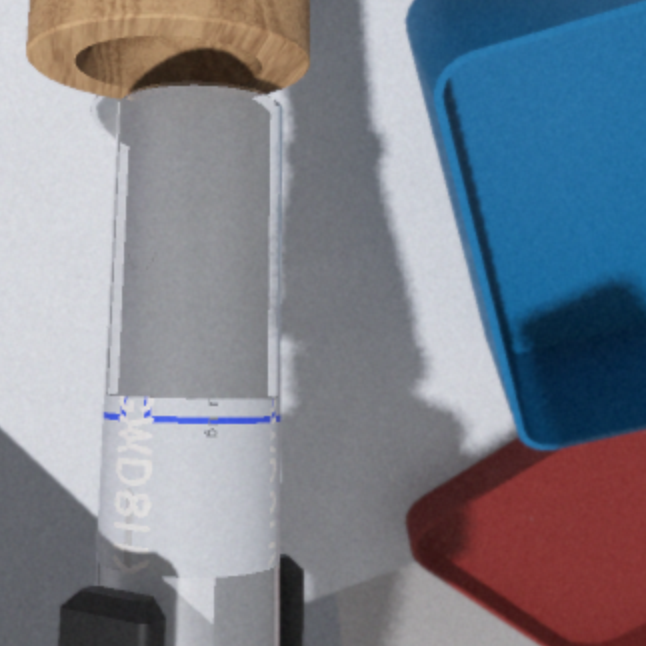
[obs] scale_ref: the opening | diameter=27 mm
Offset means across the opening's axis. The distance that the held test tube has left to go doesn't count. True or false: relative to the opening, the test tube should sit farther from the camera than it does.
False

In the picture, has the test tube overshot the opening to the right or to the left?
It has overshot to the right.

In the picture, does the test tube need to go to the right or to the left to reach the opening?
It needs to go to the left.

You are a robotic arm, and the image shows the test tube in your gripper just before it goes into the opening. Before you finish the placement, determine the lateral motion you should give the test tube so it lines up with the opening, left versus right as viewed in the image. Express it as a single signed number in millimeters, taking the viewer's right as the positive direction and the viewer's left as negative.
-4.9 mm
